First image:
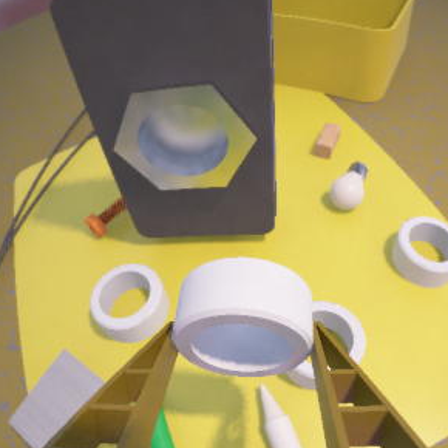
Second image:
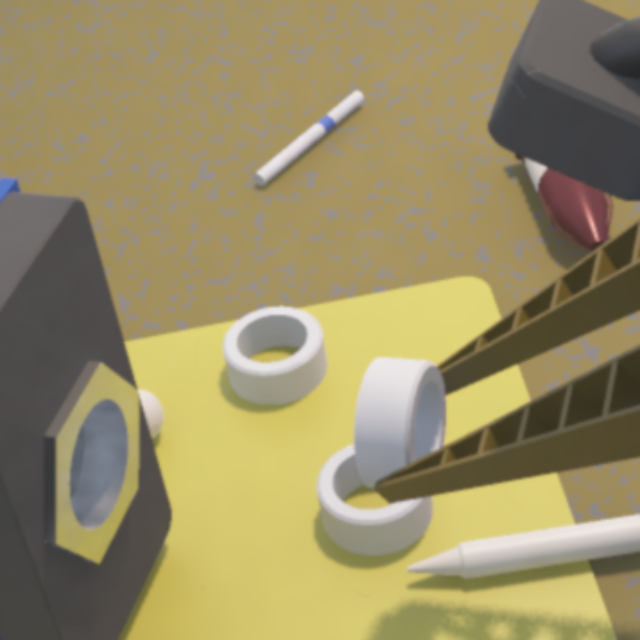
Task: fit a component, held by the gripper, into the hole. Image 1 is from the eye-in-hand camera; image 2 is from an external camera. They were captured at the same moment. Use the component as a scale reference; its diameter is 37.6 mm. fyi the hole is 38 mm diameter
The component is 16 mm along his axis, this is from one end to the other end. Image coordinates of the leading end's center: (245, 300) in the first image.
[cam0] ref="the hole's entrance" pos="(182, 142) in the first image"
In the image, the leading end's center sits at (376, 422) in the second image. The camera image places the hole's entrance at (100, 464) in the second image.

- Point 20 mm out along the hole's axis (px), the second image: (162, 472)
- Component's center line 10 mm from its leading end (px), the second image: (408, 425)
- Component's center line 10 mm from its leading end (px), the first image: (243, 330)
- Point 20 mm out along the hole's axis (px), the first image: (174, 174)
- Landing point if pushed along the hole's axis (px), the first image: (254, 139)
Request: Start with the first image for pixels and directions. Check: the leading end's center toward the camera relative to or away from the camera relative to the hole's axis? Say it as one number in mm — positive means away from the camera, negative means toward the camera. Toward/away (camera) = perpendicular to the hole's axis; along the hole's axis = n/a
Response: -7.2
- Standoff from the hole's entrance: 76.1 mm
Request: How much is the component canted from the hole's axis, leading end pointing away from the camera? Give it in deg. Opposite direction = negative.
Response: 3
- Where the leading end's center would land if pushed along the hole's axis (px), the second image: (138, 393)
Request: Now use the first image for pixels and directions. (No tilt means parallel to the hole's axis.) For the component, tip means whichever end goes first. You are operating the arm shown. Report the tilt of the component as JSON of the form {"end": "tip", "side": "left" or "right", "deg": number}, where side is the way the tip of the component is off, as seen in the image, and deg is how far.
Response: {"end": "tip", "side": "right", "deg": 2}
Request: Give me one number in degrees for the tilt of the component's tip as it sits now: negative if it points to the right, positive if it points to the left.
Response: -2°
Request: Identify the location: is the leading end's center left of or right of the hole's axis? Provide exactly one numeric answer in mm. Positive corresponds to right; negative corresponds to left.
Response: 28.8
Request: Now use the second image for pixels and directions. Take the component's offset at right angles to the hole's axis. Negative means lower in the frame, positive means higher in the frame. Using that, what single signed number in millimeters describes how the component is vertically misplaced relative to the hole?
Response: +22.0 mm
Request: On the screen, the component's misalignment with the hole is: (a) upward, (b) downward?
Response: (a) upward
